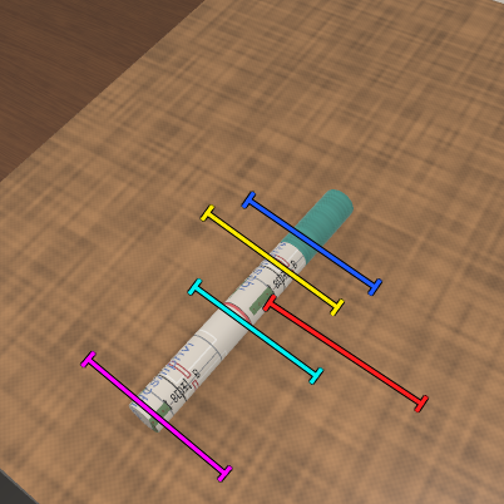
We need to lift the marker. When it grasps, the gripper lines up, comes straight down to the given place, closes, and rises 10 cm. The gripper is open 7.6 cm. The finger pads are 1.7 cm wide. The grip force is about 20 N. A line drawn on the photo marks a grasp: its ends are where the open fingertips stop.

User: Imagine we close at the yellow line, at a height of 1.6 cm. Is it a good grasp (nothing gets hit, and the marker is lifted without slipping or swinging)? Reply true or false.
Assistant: false
